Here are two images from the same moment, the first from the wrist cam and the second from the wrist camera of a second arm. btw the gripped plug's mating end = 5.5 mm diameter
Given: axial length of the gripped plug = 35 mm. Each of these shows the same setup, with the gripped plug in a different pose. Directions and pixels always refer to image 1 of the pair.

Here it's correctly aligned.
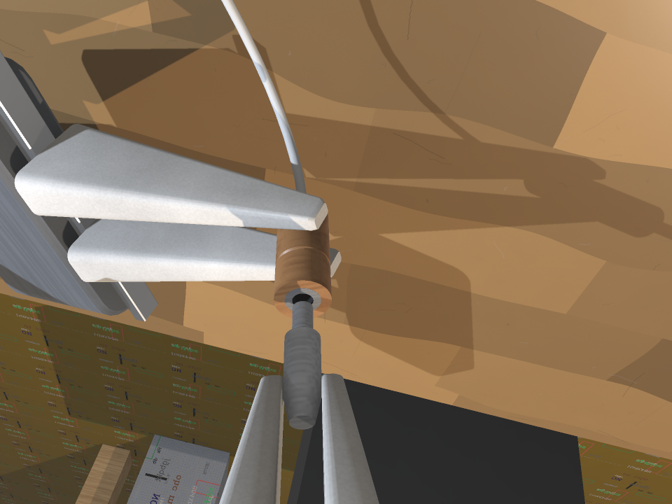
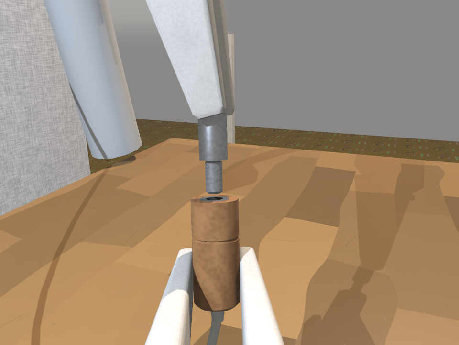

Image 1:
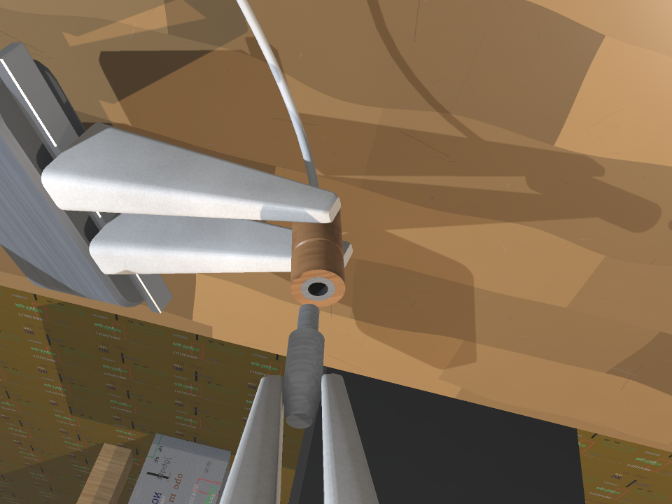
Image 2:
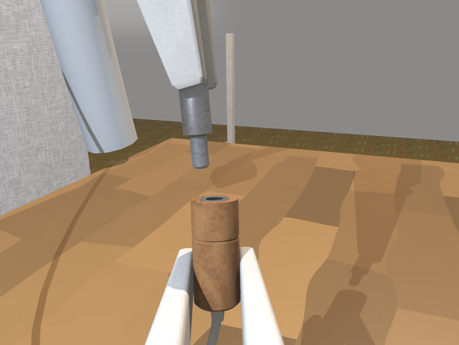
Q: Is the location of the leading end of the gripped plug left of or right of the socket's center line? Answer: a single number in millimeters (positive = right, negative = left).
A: -2.4
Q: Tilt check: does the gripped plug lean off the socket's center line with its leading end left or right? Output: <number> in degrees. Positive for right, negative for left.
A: 4
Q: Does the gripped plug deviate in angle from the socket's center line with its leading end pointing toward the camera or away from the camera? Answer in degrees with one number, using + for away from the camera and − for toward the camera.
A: 3
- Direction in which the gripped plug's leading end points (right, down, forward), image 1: [0.03, -0.65, 0.76]

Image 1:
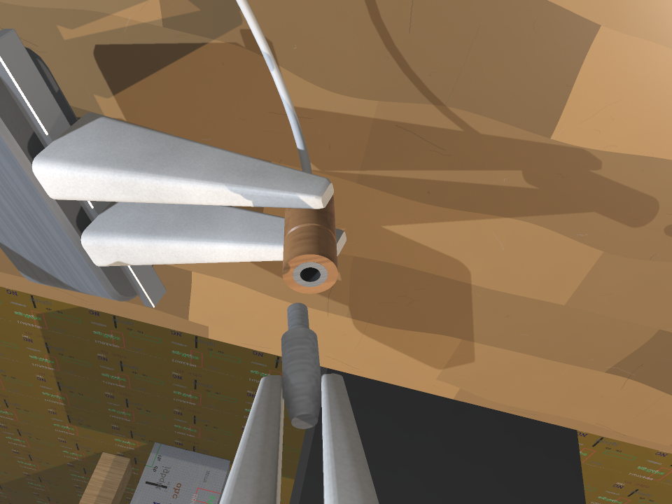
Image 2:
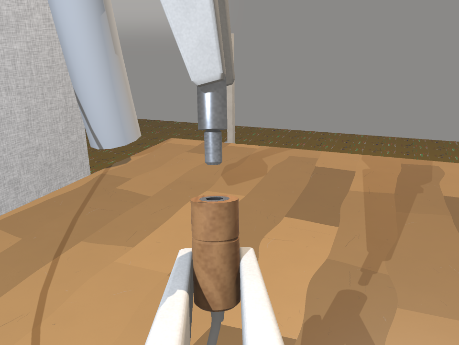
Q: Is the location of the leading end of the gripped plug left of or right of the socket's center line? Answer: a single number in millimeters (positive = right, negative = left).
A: -3.5
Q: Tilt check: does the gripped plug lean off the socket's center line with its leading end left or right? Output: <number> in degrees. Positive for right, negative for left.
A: -3
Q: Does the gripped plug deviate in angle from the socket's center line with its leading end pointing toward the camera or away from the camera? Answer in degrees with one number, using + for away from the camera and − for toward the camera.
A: 1
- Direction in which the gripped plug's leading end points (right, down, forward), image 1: [-0.09, -0.66, 0.74]

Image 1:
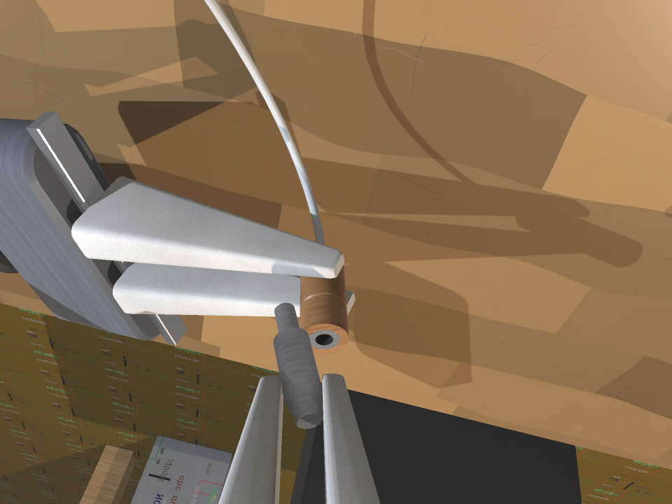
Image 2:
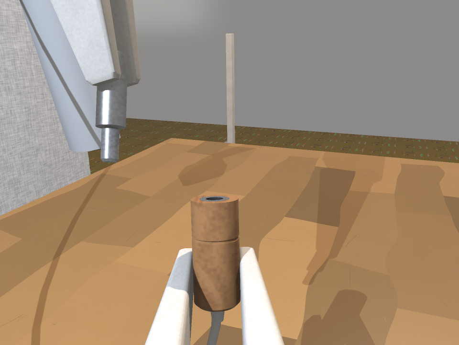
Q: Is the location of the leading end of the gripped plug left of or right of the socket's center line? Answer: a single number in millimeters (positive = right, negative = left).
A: -11.7
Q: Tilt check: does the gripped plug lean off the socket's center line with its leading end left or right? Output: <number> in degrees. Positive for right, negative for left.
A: -11
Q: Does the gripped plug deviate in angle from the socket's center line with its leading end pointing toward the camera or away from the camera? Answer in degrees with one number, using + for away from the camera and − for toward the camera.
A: 1
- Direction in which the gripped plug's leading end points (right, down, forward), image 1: [-0.23, -0.67, 0.71]

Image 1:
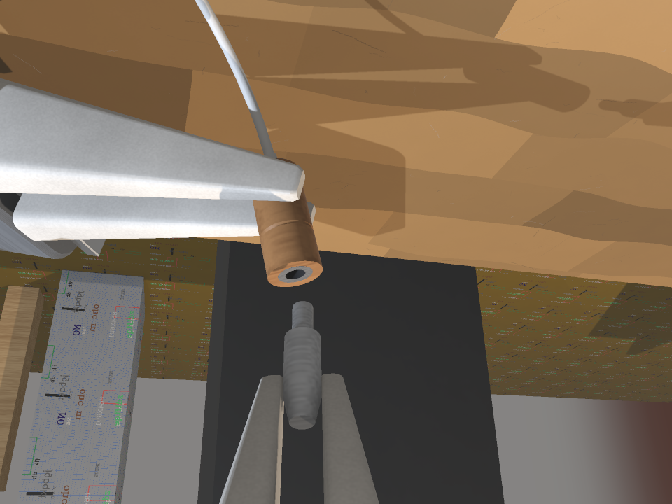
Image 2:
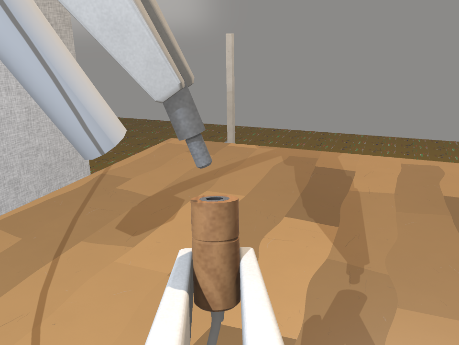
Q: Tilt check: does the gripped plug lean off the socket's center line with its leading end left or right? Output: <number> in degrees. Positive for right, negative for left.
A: 9
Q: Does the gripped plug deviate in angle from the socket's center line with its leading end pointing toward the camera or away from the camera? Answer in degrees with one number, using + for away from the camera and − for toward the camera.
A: 20
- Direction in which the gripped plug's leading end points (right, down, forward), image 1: [-0.04, -0.69, 0.73]
